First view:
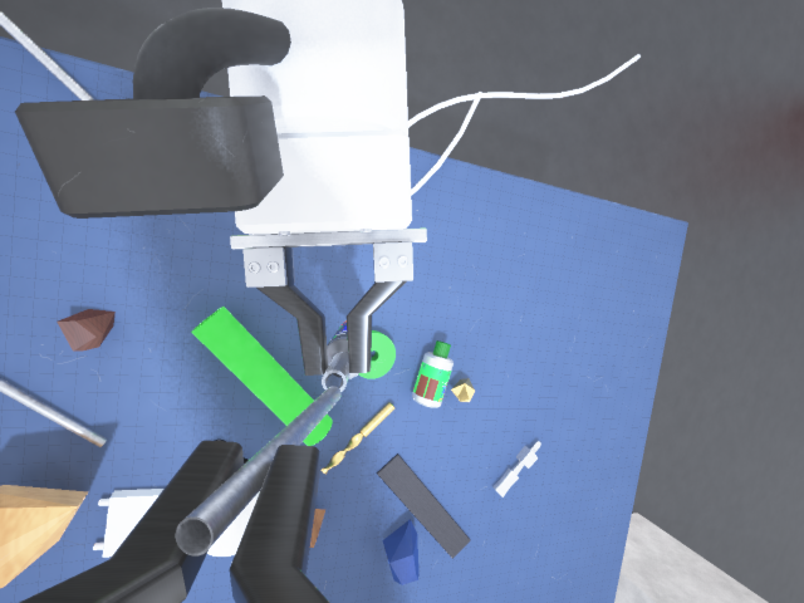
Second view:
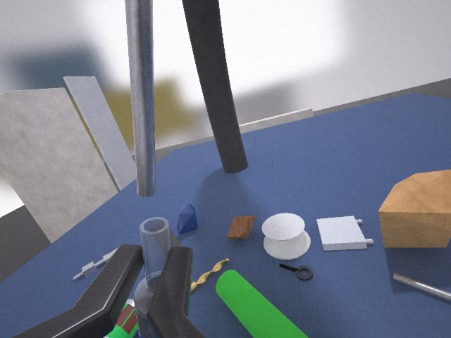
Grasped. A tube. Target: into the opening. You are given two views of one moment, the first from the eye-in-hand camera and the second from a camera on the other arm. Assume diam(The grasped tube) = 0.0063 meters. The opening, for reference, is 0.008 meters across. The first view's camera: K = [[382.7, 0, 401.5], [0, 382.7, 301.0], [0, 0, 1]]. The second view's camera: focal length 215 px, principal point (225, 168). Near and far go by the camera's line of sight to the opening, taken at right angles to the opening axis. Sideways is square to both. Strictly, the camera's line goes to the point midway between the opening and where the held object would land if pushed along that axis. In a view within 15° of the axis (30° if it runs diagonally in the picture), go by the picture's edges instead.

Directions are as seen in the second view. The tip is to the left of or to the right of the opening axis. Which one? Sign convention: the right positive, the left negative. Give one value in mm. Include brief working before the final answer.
Tip at (146, 191), opening at (154, 225)
Gap along the axis ≈ 14.5 mm
Pushed straight in, it lands at (149, 224)
Its miss has a component of 4.5 px to the left
Scale that way ≈ 2.72 px/mm
Offset = 4.5 / 2.72 = 1.7 mm
So: -1.7

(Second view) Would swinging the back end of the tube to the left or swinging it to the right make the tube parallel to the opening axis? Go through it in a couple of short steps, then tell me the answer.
Tip at (146, 191)
50 mm back along its center line: (140, 32)
If it were straight, that would be at (130, 33)
The difference has a component of 9.5 px to the right
At about 4.06 px/mm, that's 9.5 / 4.06 = 2.3 mm
Its back end leans asin(2.3 / 50) = 3° that way, so its tip points to the left
So: left

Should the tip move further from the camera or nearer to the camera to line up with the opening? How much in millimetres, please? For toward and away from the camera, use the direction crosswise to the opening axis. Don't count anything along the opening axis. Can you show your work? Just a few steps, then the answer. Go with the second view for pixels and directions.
The second view: tip at (146, 191), opening at (154, 225)
The first view: tip at (333, 394), opening at (334, 382)
Let g be the gap along the axis, d the offset away from the second view's camera, and s the offset to the right in the second view
s ≈ -1.6 mm
In the second view it looks 12.2 mm out along the axis: 0.81 g + 0.58 d + 0.01 s = 12.2
In the first view it looks 1.7 mm across the axis (right is positive): 0.74 d - 0.68 s = 1.7
Solving: g = 14.5 mm, d = 0.8 mm
So: nearer, 0.8 mm

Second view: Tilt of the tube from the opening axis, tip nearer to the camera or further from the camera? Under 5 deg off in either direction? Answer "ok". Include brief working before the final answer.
If it were straight, the tube would be seen about 63° from end-on
It's seen about 55° from end-on
Its back end leans 63 - 55 = 8° nearer to the camera, so its tip points further from the camera
So: further
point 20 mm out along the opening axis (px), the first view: (326, 399)
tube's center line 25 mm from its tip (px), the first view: (314, 413)
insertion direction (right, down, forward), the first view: [-0.03, -0.12, 0.99]
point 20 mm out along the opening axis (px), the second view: (150, 178)
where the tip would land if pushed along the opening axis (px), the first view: (338, 381)
